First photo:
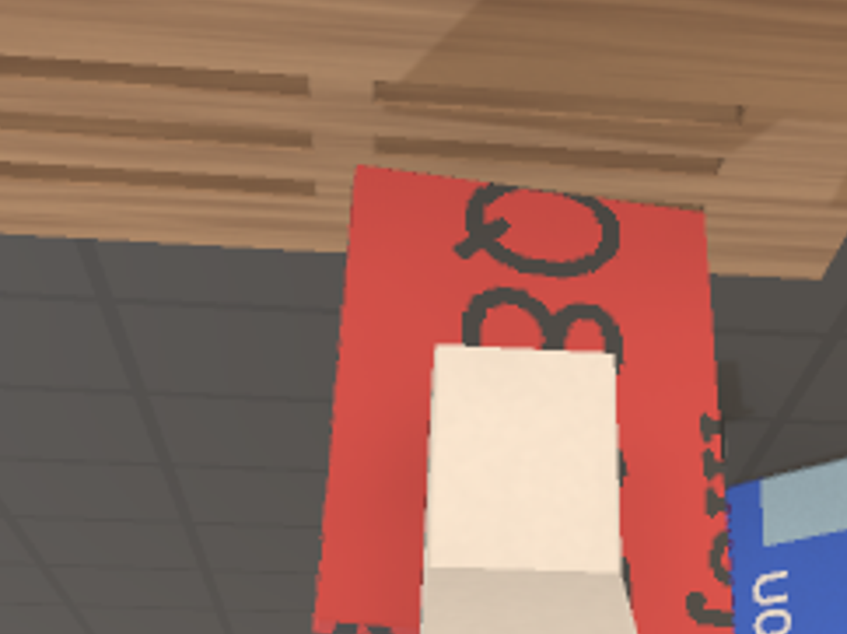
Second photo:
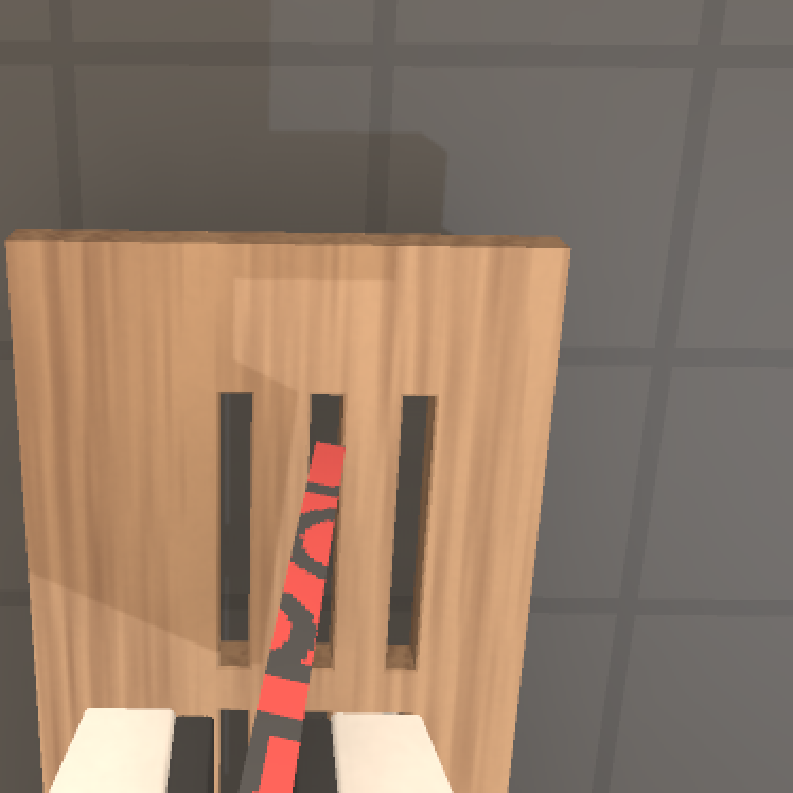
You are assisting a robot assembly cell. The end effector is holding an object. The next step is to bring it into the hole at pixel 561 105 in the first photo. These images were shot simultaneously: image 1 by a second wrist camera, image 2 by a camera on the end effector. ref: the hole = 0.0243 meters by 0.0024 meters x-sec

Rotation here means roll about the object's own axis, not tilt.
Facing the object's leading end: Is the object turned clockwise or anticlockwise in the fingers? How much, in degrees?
Anticlockwise, 7 deg
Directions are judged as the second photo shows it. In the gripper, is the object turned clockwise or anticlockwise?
Clockwise
